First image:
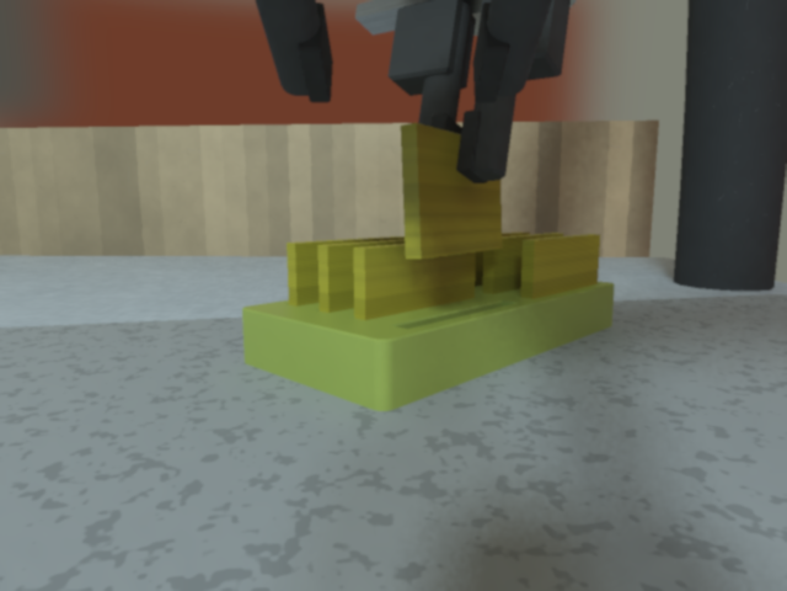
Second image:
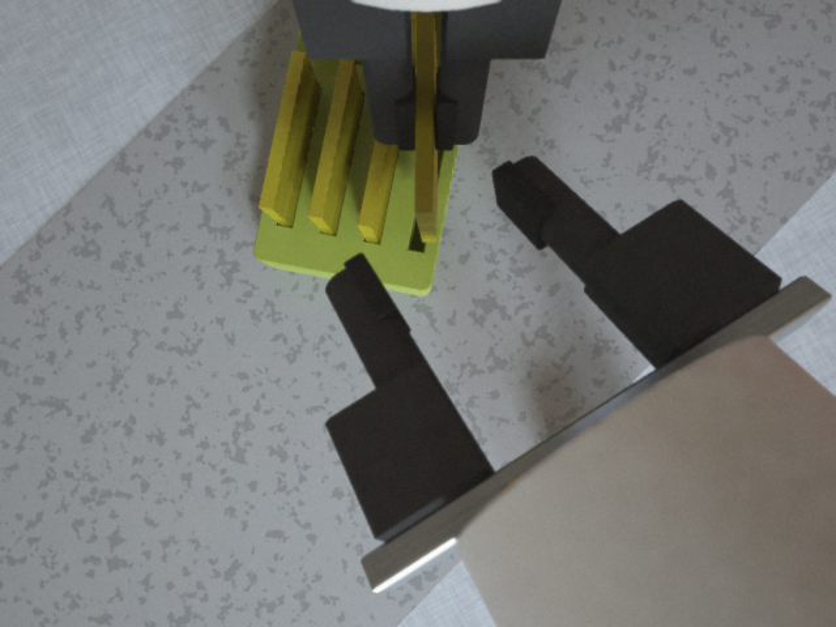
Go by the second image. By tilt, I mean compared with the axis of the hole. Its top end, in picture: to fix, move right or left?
right
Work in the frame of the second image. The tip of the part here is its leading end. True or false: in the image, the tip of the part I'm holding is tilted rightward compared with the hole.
True
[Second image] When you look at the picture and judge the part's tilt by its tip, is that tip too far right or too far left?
The tip is too far right.
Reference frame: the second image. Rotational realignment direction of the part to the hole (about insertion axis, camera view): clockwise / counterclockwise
clockwise
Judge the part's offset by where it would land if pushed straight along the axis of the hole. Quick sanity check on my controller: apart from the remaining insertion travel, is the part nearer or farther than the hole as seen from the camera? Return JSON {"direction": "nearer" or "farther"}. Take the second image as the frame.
{"direction": "nearer"}
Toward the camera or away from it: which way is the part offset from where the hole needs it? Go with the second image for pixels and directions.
Toward
